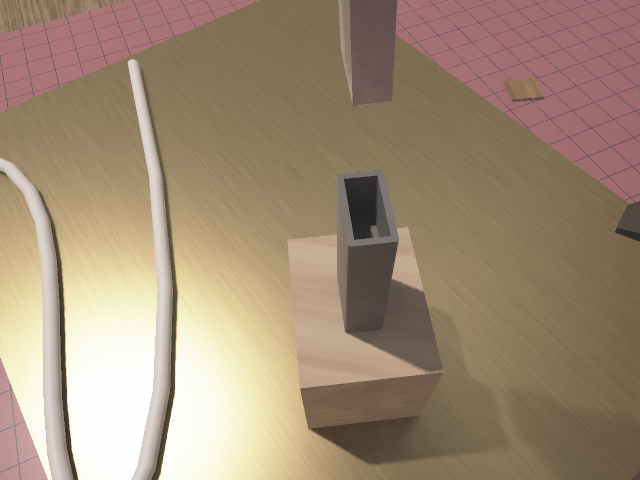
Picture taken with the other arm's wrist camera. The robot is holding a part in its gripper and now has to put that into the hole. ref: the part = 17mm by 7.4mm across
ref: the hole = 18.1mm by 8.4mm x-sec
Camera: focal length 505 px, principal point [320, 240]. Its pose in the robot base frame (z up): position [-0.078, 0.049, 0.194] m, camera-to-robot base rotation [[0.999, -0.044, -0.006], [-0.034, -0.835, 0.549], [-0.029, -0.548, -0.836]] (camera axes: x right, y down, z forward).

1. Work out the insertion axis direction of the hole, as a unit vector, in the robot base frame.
[0.00, 0.00, -1.00]

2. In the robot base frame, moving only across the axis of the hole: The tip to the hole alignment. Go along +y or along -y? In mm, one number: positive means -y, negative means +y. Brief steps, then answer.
Move right ≈ 2.1 mm, along [0.99, -0.13, 0.00]
Move to the far side ≈ -8.8 mm, along [0.13, 0.99, 0.00]
y: 2.1 × -0.13 + -8.8 × 0.99 = -9.0 mm
Answer: 9.0

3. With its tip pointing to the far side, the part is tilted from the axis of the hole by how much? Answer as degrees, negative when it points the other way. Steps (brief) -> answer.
Tip at [365, 76]
10 mm back along its center line: [365, 29]
If it were straight, that would be at [367, 30]
The difference has a component of 0.6 px to the far side
At about 3.4 px/mm, that's 0.6 / 3.4 = 0.2 mm
Its tail end leans asin(0.2 / 10) = 1° that way, so its tip points to the near side
Answer: -1

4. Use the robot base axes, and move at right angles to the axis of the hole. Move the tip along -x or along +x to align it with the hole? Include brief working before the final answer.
Move right ≈ 2.1 mm, along [0.99, -0.13, 0.00]
Move to the far side ≈ -8.8 mm, along [0.13, 0.99, 0.00]
x: 2.1 × 0.99 + -8.8 × 0.13 = 0.9 mm
Answer: +x

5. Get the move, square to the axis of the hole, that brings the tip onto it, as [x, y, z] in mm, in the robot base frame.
[0.9, -9.0, 0.0]

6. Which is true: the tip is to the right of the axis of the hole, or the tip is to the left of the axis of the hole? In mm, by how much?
left, 2.1 mm

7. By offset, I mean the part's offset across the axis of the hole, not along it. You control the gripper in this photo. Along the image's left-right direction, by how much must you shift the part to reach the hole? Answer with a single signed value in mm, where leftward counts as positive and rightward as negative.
-2.1 mm

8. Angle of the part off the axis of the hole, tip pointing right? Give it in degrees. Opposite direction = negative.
3

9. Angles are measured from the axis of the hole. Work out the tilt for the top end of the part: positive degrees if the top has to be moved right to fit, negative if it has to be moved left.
+3°

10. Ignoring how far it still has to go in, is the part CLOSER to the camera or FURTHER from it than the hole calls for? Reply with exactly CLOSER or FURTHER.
FURTHER
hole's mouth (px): [366, 206]
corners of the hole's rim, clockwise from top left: [343, 178], [377, 175], [391, 236], [354, 239]
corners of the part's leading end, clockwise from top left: [341, 52], [376, 47], [391, 102], [352, 107]
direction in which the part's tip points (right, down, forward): [0.08, 0.57, 0.82]
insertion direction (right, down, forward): [0.03, 0.55, 0.84]
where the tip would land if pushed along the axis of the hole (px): [359, 177]
